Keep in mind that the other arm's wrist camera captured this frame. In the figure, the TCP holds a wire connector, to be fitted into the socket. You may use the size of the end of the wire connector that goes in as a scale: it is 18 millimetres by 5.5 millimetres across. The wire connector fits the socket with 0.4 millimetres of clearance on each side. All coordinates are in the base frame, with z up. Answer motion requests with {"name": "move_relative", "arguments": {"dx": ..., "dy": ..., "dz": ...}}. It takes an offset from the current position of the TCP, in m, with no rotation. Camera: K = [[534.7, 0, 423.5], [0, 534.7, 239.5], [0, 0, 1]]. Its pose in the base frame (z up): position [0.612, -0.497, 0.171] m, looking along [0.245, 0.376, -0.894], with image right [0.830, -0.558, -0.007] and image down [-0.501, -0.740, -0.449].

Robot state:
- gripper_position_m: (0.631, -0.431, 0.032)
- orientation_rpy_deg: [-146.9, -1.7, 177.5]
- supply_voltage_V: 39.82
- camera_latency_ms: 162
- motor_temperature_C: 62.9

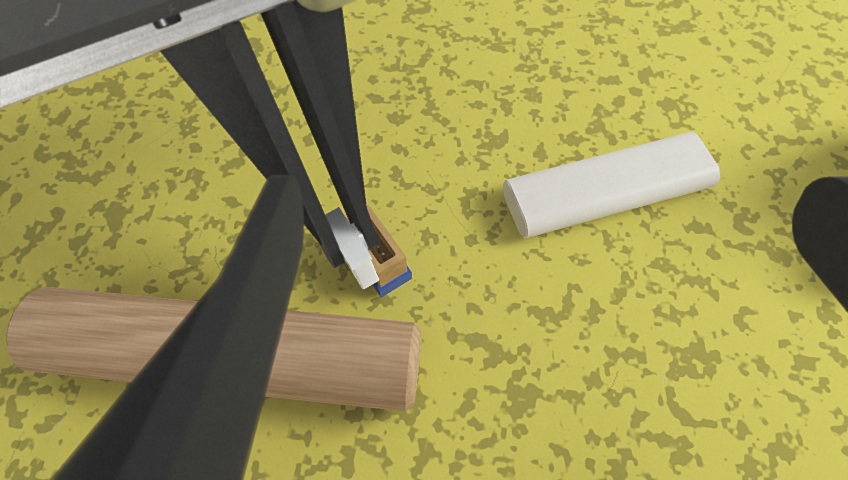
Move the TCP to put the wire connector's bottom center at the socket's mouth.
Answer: {"name": "move_relative", "arguments": {"dx": 0.010, "dy": 0.009, "dz": -0.010}}
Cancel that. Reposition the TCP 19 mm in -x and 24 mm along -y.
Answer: {"name": "move_relative", "arguments": {"dx": -0.019, "dy": -0.024, "dz": 0.000}}
